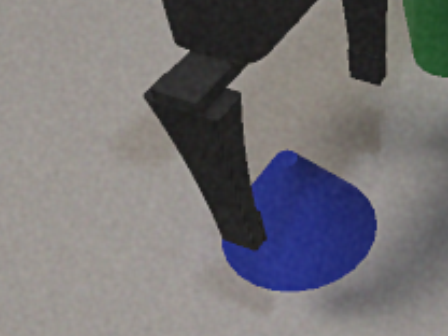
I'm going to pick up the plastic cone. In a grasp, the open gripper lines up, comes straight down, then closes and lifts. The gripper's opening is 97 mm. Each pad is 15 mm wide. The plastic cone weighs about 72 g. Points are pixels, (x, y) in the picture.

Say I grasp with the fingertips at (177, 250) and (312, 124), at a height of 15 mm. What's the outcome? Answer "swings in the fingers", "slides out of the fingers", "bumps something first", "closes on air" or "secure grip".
slides out of the fingers
